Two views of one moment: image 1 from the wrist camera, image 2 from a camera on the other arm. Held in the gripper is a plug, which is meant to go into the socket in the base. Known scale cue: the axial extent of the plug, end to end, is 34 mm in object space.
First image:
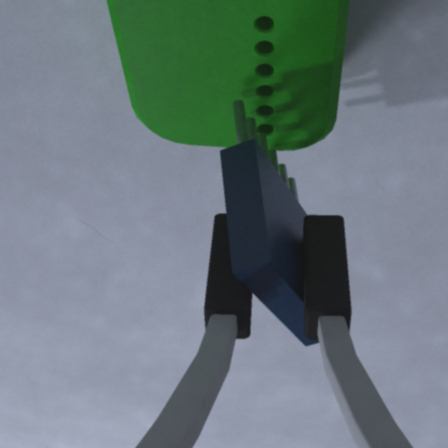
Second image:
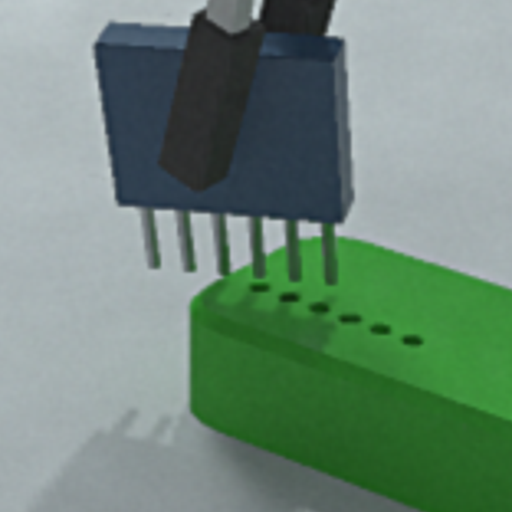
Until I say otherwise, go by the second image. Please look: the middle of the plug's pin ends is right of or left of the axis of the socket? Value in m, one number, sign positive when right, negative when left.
-0.0128
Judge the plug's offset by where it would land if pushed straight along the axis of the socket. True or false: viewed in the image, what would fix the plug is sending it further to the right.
True
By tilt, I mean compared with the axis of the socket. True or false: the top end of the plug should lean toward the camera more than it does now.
False
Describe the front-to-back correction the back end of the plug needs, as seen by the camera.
Leaning away from the camera
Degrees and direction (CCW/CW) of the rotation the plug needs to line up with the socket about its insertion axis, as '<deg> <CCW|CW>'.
21.7 CW
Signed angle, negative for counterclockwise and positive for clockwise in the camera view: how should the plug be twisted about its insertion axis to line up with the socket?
21.7°
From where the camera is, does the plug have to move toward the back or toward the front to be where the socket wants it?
front
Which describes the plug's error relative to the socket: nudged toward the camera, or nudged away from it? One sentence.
It's nudged away from the camera.
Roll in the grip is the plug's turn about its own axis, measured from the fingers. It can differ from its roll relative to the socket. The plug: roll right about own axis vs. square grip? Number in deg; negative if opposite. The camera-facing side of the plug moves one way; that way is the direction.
21.8
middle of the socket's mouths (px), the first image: [265, 81]
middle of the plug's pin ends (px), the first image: [266, 144]
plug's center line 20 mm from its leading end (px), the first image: [279, 237]
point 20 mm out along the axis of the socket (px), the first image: [254, 179]
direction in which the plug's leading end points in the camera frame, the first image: [-0.12, -0.85, 0.52]
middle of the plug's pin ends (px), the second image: [242, 273]
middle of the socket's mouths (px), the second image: [334, 313]
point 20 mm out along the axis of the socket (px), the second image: [341, 167]
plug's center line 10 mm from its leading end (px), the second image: [235, 209]
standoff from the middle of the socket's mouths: 0.0011 m
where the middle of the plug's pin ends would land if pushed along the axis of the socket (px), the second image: [242, 281]
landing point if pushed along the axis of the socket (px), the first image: [266, 140]
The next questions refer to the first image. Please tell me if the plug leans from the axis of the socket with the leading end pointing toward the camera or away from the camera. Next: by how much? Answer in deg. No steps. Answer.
away, 1.8°
